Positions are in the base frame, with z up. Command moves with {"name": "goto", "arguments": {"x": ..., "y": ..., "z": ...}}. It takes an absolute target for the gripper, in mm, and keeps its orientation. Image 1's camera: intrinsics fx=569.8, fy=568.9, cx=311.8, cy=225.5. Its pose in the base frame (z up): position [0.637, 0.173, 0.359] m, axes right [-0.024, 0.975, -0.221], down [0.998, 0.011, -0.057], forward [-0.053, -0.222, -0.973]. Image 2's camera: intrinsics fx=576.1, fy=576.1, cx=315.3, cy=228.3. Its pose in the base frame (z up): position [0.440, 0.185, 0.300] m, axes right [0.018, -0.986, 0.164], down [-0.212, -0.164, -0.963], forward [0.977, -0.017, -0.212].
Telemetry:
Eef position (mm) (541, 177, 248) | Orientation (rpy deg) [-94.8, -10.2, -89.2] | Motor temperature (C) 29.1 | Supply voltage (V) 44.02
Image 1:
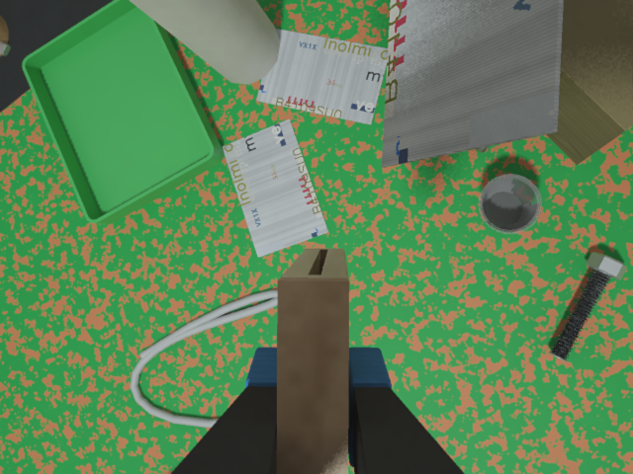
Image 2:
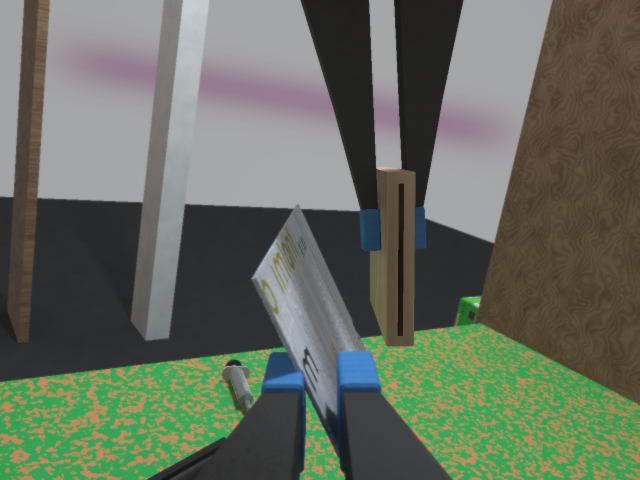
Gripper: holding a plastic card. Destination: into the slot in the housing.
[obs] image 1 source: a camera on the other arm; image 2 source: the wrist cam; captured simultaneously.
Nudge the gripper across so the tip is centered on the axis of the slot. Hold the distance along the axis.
{"name": "goto", "arguments": {"x": 542, "y": 153, "z": 254}}
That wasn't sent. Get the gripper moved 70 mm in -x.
{"name": "goto", "arguments": {"x": 471, "y": 177, "z": 248}}
